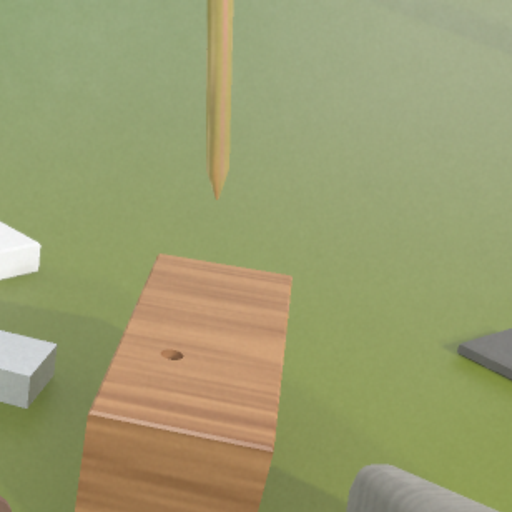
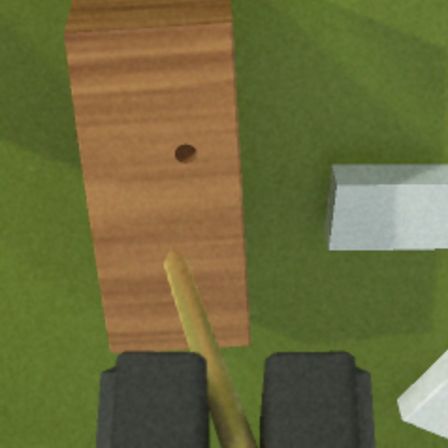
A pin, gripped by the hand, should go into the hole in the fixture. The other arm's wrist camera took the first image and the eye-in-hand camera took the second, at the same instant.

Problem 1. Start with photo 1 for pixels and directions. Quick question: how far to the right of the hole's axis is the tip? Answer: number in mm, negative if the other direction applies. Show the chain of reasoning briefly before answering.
Tip at (217,198), hole at (172,354)
Gap along the axis ≈ 24.3 mm
Pushed straight in, it lands at (186,355)
Its miss has a component of 14.9 px to the right
Scale that way ≈ 6.68 px/mm
Offset = 14.9 / 6.68 = 2.2 mm
Answer: 2.2
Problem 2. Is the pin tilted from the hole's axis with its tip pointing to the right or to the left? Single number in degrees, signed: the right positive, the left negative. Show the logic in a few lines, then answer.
Tip at (217,198)
20 mm back along its center line: (219,55)
If it were straight, that would be at (247,44)
The difference has a component of 25.0 px to the left
At about 8.11 px/mm, that's 25.0 / 8.11 = 3.1 mm
Its rear end leans asin(3.1 / 20) = 9° that way, so its tip points to the right
Answer: 9
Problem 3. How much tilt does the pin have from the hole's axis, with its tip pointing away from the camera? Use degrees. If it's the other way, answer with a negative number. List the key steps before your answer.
If it were straight, the pin would be seen about 73° from end-on
It's seen about 59° from end-on
Its rear end leans 73 - 59 = 14° nearer to the camera, so its tip points further from the camera
Answer: 14
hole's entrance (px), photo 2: (185,153)
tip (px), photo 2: (171,251)
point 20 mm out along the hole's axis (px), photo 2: (187,228)
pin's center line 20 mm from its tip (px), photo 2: (192,312)
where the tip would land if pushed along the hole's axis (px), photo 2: (172,157)
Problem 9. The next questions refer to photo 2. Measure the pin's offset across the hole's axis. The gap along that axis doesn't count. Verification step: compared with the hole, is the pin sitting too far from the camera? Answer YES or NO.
YES
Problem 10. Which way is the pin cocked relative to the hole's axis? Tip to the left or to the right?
left
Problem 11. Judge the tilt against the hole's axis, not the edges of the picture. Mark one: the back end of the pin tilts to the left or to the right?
right
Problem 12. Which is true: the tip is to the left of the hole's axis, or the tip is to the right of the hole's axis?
left
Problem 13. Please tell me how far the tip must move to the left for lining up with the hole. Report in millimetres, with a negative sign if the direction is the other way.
-2.2
